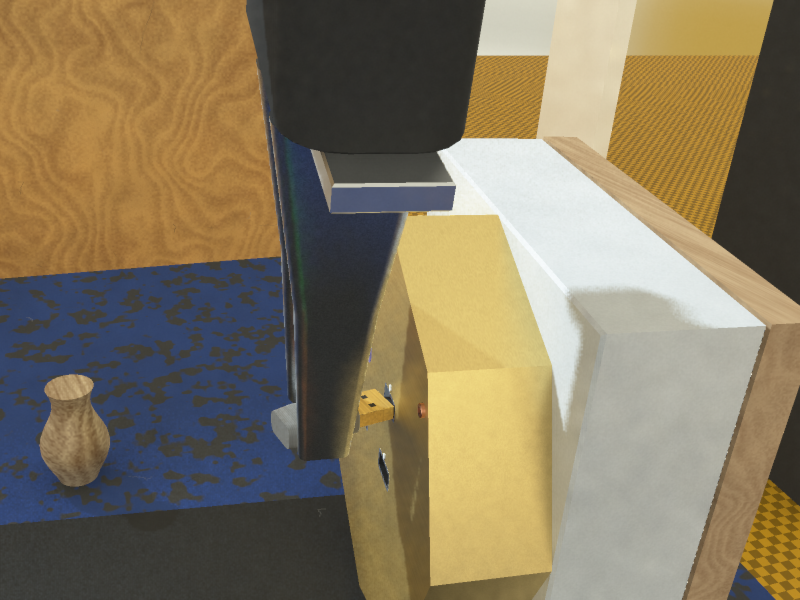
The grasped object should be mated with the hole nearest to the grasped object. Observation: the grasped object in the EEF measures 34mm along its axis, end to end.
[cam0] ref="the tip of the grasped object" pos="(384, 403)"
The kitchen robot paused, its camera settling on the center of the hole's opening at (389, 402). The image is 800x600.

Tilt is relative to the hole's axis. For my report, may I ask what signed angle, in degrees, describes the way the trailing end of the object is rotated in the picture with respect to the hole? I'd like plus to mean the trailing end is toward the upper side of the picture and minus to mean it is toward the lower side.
-9°

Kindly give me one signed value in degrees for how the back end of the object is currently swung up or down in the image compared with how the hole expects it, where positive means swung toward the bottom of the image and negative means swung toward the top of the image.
+9°

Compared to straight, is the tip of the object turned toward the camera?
No

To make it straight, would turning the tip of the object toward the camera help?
Yes

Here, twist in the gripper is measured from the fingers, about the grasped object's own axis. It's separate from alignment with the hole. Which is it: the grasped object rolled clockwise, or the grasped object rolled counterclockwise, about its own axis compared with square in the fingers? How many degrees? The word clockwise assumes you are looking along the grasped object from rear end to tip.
counterclockwise, 13 degrees

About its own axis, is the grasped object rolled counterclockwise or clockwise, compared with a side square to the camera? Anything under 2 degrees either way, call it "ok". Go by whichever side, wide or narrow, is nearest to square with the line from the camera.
clockwise
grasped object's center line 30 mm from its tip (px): (293, 426)
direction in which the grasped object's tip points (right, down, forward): [0.86, -0.16, 0.48]
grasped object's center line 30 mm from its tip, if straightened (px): (286, 410)
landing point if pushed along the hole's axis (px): (390, 403)
